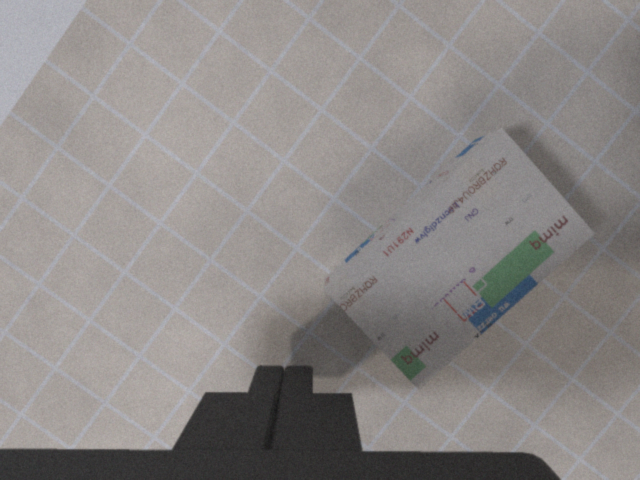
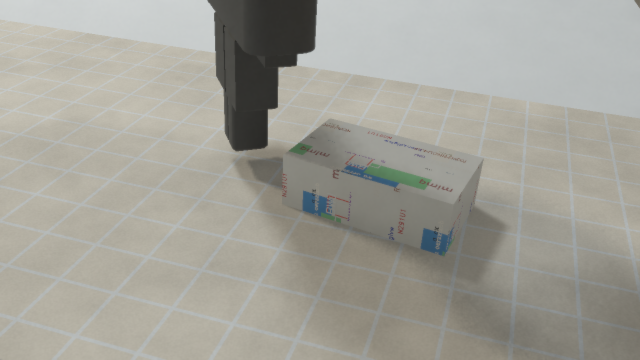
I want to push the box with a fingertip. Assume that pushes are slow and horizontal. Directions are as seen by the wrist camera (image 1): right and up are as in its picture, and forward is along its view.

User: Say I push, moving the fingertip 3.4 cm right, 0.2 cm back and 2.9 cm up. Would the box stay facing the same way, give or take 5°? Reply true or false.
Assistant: true
